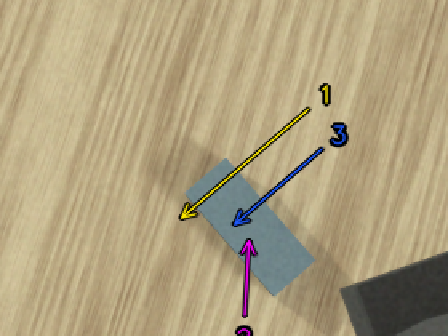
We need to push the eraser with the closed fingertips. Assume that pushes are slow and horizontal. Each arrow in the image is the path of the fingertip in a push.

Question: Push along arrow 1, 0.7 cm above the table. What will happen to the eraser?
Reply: It slides, and turns counterclockwise by about 55° (seen from above).
